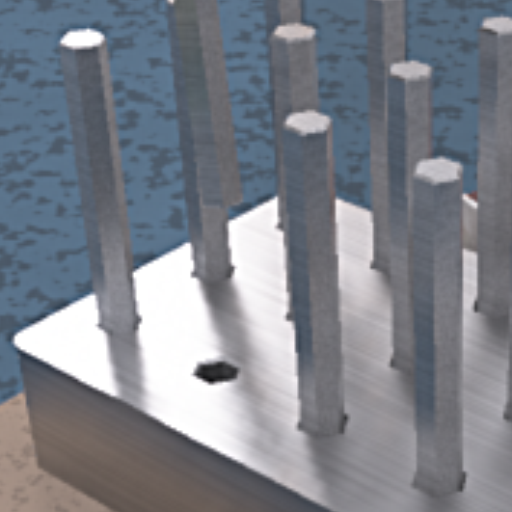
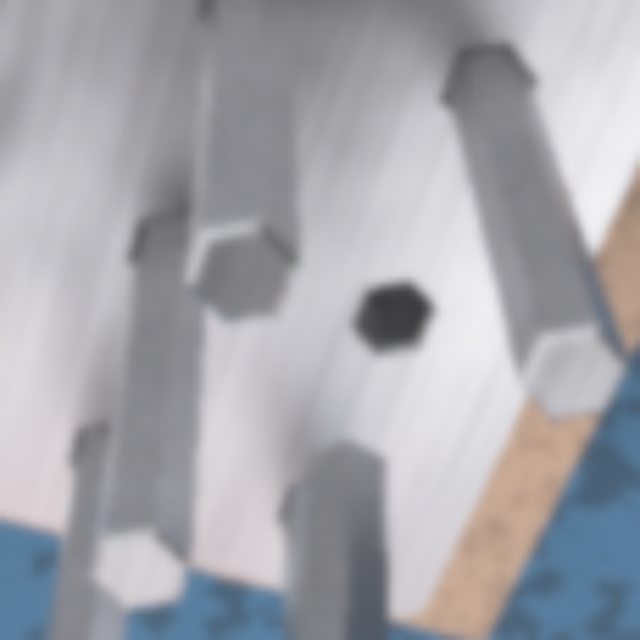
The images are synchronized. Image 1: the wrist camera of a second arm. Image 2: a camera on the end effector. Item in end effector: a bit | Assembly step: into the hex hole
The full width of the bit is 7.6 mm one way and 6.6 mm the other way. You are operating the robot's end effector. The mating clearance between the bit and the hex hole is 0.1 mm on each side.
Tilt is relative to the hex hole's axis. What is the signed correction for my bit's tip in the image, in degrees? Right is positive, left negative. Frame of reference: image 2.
-3°
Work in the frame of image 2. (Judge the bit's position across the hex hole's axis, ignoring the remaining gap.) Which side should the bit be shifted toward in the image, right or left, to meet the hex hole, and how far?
Right, 5.9 mm
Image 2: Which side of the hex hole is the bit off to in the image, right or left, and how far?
Left, 5.9 mm
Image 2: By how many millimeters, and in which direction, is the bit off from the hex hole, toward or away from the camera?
1.4 mm toward the camera
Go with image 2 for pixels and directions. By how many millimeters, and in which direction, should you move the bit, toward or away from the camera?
1.4 mm away from the camera
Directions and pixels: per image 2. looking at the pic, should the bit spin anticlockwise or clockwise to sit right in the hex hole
clockwise
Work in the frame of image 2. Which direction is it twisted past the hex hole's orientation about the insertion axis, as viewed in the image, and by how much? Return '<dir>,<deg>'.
counterclockwise,19
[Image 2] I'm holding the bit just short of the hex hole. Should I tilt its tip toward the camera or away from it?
Away from the camera.
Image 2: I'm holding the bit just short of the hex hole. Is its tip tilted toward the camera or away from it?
Toward the camera.
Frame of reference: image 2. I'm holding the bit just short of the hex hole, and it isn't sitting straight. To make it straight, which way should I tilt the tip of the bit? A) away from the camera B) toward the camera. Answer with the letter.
A
